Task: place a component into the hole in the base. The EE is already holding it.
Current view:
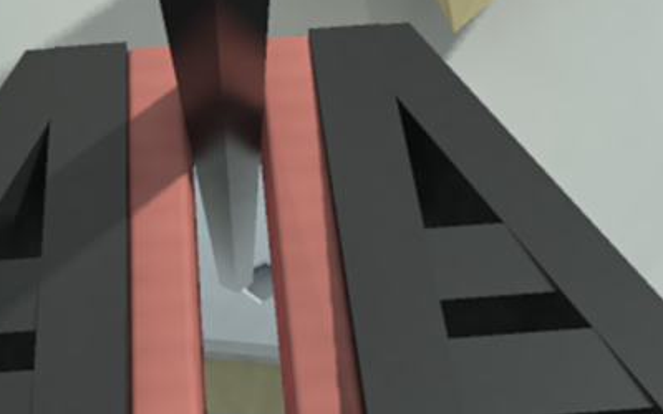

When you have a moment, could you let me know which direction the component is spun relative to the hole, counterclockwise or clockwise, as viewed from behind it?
Counterclockwise

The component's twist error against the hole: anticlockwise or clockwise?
The twist error is anticlockwise.

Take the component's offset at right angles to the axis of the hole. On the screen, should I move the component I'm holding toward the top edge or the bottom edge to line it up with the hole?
top

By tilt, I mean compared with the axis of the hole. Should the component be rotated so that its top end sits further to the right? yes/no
no
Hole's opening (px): (263, 281)
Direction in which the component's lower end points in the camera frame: [0.00, 0.12, 0.99]
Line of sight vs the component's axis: 7 degrees
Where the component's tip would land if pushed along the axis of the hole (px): (246, 292)
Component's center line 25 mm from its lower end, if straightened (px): (210, 235)
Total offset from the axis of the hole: 2.4 mm
